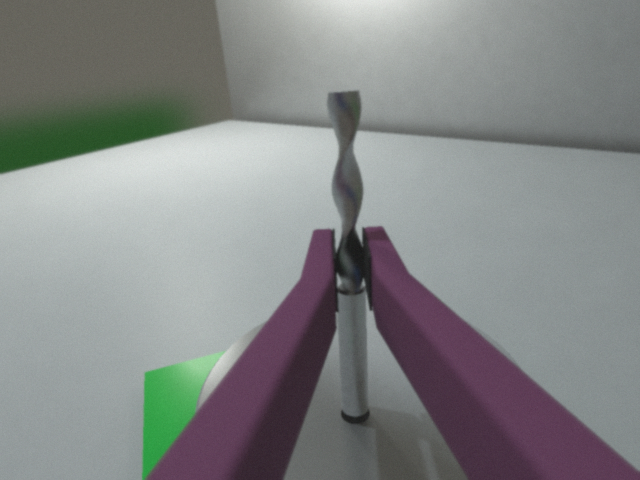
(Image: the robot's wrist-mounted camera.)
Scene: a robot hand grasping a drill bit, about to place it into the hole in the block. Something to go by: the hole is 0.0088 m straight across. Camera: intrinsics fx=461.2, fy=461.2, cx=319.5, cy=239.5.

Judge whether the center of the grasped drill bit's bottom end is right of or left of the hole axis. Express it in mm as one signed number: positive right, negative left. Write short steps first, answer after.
Bottom at [355, 409], hole at [355, 412]
Gap along the axis ≈ 1.7 mm
Pushed straight in, it lands at [355, 413]
Its miss has a component of 0.2 px right
Scale that way ≈ 3.31 px/mm
Offset = 0.2 / 3.31 = 0.1 mm
Final answer: 0.1
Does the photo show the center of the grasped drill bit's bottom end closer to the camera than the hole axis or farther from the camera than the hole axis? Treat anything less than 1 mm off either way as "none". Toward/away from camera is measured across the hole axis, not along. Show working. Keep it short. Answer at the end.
Bottom at [355, 409], hole at [355, 412]
Gap along the axis ≈ 1.7 mm
Pushed straight in, it lands at [355, 413]
Its miss has a component of 0.3 px closer to the camera
Scale that way ≈ 2.5 px/mm
Offset = 0.3 / 2.5 = 0.1 mm
Final answer: none
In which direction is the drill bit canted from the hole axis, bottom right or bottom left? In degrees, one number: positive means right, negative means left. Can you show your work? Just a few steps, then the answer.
Bottom at [355, 409]
50 mm back along its center line: [349, 255]
If it were straight, that would be at [345, 261]
The difference has a component of 4.2 px right
At about 3.85 px/mm, that's 4.2 / 3.85 = 1.1 mm
Its upper end leans asin(1.1 / 50) = 1° that way, so its bottom points left
Final answer: -1
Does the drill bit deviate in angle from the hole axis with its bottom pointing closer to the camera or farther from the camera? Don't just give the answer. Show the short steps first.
Bottom at [355, 409]
50 mm back along its center line: [349, 255]
If it were straight, that would be at [345, 261]
The difference has a component of 5.9 px farther from the camera
At about 1.73 px/mm, that's 5.9 / 1.73 = 3.4 mm
Its upper end leans asin(3.4 / 50) = 4° that way, so its bottom points closer to the camera
Final answer: closer
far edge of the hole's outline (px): [354, 402]
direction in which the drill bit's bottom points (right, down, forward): [0.06, 0.94, 0.35]
